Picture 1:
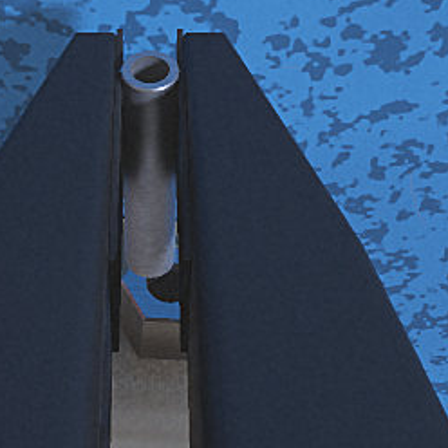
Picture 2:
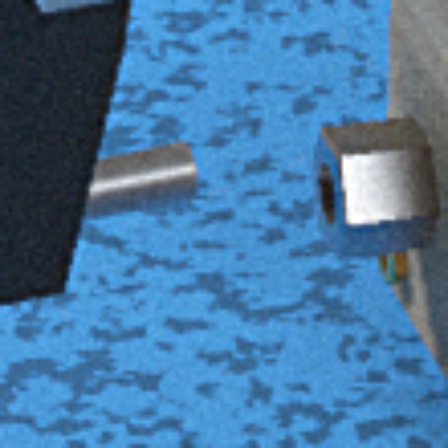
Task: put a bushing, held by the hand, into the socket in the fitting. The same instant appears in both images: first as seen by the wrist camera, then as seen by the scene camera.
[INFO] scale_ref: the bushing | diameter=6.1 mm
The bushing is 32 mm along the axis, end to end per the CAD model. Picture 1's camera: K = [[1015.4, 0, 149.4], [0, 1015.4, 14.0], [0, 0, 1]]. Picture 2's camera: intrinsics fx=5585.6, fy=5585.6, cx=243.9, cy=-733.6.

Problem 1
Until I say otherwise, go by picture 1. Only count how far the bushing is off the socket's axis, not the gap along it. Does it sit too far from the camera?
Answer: No.
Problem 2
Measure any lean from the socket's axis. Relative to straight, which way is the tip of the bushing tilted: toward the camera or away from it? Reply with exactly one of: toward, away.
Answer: toward
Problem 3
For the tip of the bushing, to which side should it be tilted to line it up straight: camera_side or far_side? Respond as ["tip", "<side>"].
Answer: ["tip", "far_side"]
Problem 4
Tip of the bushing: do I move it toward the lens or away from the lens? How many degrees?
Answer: Away from the lens, 2°
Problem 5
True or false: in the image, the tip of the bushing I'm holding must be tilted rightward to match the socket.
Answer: False
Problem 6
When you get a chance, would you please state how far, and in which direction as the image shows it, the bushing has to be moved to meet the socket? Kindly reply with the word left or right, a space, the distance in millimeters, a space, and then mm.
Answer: right 3 mm
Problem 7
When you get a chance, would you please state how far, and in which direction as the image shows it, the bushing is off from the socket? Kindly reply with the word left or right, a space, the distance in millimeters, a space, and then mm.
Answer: left 3 mm
